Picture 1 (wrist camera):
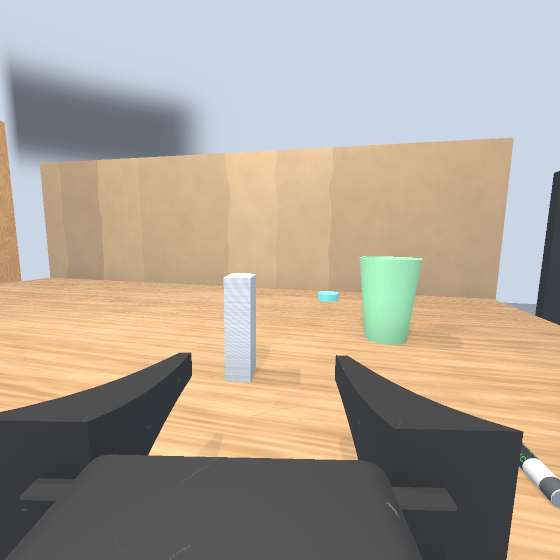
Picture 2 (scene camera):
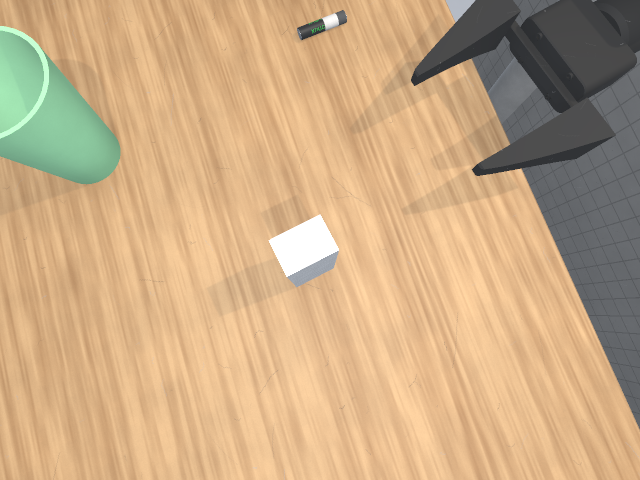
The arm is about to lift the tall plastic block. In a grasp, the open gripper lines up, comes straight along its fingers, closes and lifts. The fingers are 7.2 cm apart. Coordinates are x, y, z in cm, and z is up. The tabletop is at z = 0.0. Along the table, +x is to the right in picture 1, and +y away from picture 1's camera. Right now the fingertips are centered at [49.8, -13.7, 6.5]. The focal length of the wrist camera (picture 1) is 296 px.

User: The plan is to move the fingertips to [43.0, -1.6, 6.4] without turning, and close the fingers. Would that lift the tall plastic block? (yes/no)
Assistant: no

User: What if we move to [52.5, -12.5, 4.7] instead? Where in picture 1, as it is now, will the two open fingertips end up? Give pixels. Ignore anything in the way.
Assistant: [249, 385] and [380, 387]

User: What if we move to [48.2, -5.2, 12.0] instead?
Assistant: [202, 248] and [296, 250]
